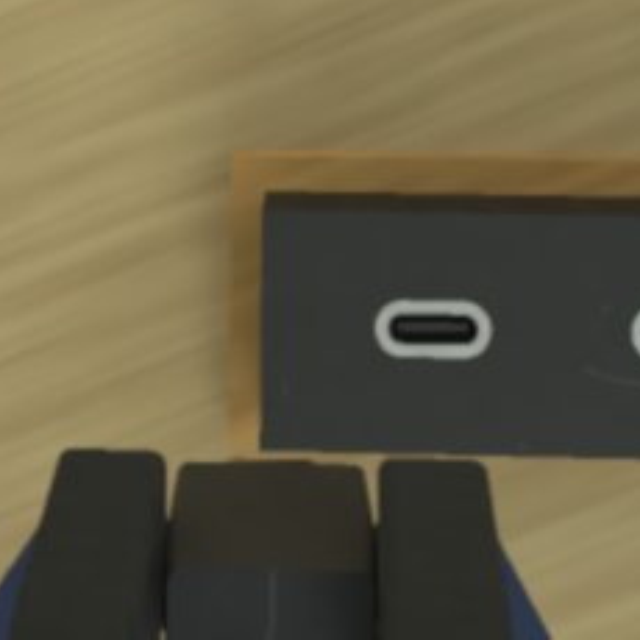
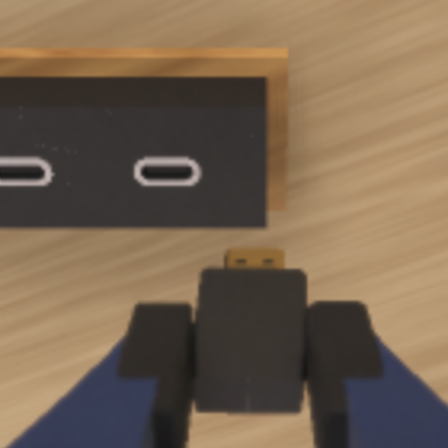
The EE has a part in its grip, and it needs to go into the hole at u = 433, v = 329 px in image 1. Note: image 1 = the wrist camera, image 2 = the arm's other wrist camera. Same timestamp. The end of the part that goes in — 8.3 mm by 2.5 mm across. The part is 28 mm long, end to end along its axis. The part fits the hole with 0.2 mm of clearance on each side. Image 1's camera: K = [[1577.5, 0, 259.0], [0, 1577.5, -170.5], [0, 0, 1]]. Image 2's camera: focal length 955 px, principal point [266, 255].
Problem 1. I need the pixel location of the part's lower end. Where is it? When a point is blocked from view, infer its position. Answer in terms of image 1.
[271, 474]
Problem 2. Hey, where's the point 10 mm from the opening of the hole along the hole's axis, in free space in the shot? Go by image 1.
[441, 357]
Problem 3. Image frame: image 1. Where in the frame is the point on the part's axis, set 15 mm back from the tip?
[270, 543]
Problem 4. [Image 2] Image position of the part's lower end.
[255, 254]
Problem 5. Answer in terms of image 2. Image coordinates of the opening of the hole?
[167, 172]
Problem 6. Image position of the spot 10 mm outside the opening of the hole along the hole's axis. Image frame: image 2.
[162, 203]
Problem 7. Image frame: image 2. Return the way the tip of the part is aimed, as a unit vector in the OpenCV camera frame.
[0.02, -0.58, 0.81]
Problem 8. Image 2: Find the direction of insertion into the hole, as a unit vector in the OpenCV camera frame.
[-0.01, -0.56, 0.83]
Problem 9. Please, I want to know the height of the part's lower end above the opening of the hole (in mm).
30.2
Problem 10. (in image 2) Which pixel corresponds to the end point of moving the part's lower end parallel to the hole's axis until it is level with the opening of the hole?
[255, 151]
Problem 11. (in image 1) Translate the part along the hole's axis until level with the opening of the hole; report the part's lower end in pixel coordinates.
[279, 367]
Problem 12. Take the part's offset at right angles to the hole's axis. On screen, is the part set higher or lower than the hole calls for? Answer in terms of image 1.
lower
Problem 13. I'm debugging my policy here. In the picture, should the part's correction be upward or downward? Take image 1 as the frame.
Upward
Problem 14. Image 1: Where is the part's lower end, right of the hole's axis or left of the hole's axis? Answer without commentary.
Left
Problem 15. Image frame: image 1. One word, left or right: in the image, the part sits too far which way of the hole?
left
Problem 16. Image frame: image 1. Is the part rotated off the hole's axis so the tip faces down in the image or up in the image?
Down
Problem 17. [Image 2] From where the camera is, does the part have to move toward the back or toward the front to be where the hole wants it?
back
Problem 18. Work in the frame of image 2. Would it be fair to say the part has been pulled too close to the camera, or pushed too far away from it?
pulled
